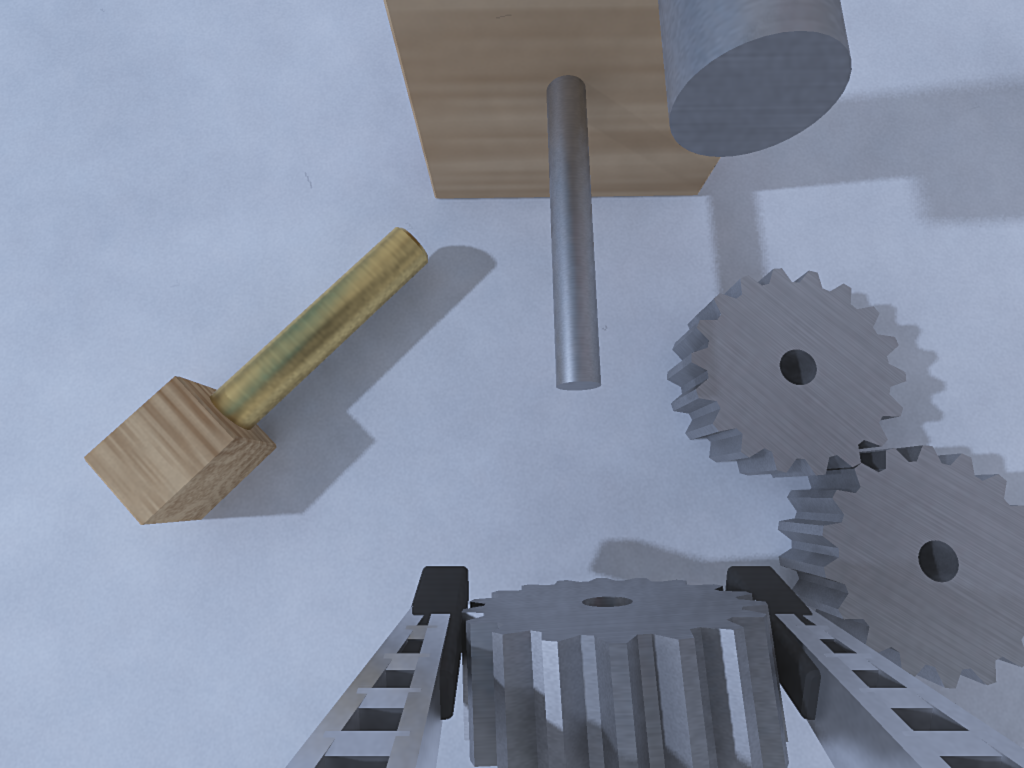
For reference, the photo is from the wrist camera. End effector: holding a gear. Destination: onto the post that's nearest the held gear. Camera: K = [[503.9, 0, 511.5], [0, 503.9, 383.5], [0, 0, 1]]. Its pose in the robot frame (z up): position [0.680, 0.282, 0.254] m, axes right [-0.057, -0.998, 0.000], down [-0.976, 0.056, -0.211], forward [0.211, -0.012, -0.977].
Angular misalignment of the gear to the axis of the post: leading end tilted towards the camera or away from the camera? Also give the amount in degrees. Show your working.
If it were straight, the gear would be seen about 101° from end-on
It's seen about 101° from end-on
Its tail end leans 101 - 101 = 0°
=> 0°

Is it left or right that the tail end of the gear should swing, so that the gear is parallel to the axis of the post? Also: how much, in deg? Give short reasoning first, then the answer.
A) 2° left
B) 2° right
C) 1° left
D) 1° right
Leading end at (607, 601)
10 mm back along its center line: (613, 672)
If it were straight, that would be at (610, 672)
The difference has a component of 2.5 px right
At about 6.73 px/mm, that's 2.5 / 6.73 = 0.4 mm
Its tail end leans asin(0.4 / 10) = 2° that way, so its leading end points left
=> A

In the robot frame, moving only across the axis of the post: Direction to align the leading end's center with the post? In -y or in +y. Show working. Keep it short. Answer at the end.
Move right ≈ -3.0 mm, along [-0.04, -0.99, 0.15]
Move away from the camera ≈ -0.1 mm, along [-0.01, -0.15, -0.99]
y: -3.0 × -0.99 + -0.1 × -0.15 = 3.0 mm
=> +y

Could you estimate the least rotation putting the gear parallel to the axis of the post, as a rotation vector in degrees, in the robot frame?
[0, 0, -2]

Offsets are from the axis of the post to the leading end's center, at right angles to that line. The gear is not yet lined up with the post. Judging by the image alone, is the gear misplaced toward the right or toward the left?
Toward the right

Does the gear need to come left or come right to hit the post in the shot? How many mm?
Left, 3.0 mm

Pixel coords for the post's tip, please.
(578, 386)

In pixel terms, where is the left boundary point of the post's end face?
(556, 387)

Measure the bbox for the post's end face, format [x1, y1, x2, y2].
[556, 381, 601, 390]

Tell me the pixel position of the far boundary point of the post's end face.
(579, 390)

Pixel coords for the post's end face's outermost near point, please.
(577, 381)

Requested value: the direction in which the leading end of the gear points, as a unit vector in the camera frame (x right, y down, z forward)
[-0.05, -0.97, 0.22]

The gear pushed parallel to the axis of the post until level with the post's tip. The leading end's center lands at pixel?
(596, 385)

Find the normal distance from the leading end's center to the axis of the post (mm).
3.0 mm

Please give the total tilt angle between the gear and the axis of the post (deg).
2°
